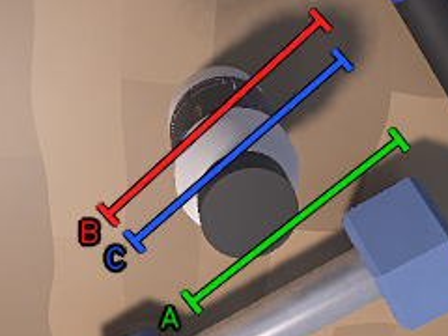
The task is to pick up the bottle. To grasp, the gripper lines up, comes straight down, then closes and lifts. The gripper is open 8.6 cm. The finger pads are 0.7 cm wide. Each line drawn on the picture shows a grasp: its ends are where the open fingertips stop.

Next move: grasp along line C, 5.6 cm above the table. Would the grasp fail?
No.
